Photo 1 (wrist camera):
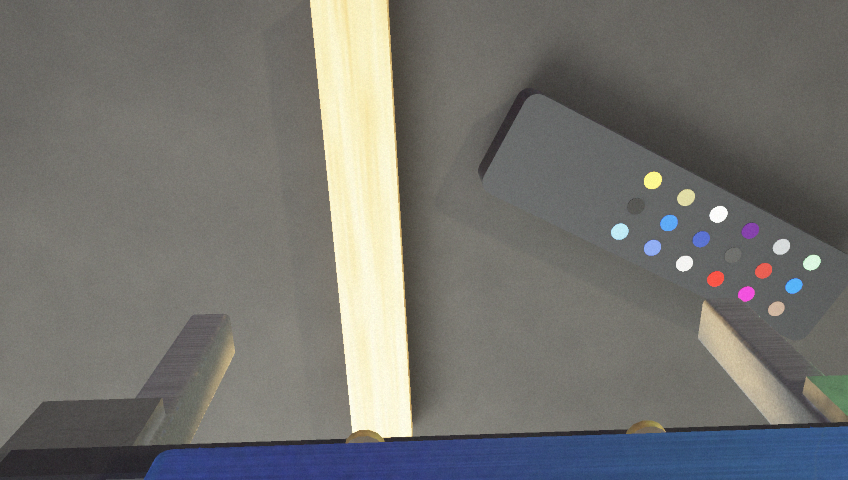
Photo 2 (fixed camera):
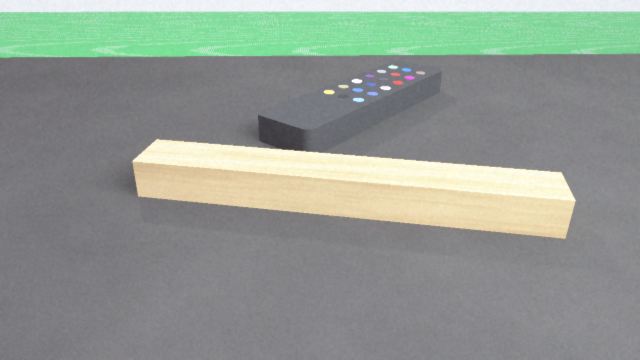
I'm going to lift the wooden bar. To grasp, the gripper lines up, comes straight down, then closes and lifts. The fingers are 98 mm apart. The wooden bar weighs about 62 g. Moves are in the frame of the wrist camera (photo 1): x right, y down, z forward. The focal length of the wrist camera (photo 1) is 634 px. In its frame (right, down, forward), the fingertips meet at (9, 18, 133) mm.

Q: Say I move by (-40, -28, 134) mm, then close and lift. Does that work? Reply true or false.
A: true

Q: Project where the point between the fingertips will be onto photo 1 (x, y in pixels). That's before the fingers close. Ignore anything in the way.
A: (349, 216)

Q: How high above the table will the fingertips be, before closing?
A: 3 mm

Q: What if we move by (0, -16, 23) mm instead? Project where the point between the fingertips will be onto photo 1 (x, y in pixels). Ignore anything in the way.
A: (460, 249)

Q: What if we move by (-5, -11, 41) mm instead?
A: (439, 266)

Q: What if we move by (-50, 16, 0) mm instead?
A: (231, 401)

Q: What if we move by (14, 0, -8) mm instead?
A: (539, 331)
